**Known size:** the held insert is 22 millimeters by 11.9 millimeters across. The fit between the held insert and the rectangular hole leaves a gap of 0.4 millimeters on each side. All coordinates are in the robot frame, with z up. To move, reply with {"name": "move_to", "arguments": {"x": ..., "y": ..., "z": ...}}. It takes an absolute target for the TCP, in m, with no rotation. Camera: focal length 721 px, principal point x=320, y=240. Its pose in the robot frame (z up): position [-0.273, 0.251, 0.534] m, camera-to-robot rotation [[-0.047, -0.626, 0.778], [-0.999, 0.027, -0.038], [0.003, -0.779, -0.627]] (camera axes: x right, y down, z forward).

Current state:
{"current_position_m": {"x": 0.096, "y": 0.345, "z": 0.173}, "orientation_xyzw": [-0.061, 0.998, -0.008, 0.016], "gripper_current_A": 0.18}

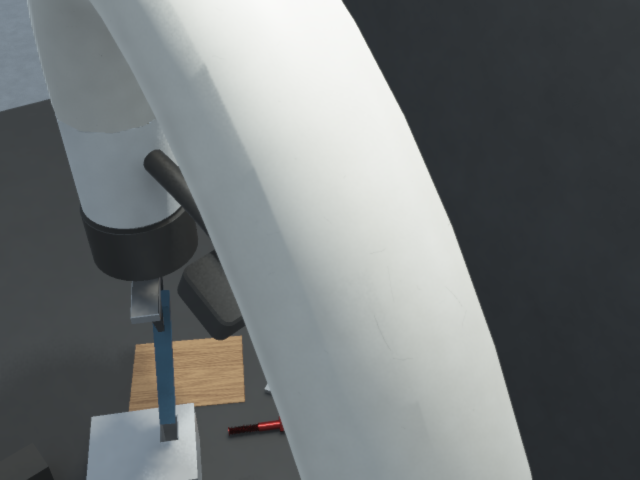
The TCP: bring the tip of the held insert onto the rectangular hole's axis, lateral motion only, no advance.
{"name": "move_to", "arguments": {"x": 0.099, "y": 0.347, "z": 0.173}}

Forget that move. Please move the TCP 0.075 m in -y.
{"name": "move_to", "arguments": {"x": 0.096, "y": 0.270, "z": 0.173}}

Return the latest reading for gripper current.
0.18 A
